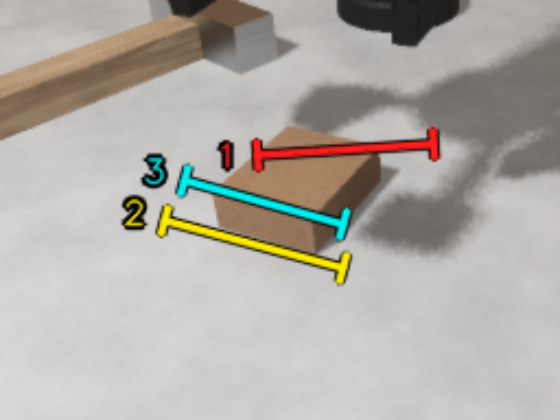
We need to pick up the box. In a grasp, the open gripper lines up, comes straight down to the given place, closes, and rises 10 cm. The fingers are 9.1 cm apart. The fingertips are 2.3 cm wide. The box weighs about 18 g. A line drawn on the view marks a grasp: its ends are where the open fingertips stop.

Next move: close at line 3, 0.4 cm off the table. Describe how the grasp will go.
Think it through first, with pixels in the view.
Open fingertips: (184, 180) and (343, 224)
Way in: clear.
The fingers overlap it by 1.6 cm from their tips.
Width at the pads: 5.2 cm
Once gripped, the pads press on it head-on.
Weight: about 18 g
Center of mass: (300, 185), 1.2 cm horizontally from the middle of where it's gripped
The pads can hold that.
Answer: It's held firmly, and lifts cleanly.
